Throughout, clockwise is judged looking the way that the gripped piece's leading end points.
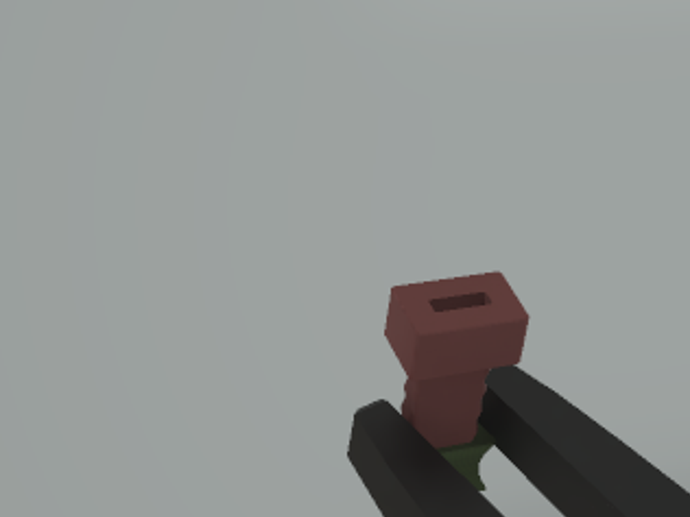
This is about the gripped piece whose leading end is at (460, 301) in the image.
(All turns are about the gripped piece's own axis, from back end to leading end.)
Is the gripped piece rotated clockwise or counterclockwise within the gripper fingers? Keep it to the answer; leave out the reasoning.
Counterclockwise
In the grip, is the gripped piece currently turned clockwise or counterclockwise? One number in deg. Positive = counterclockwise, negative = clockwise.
16.9
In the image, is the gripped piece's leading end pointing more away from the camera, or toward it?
Toward
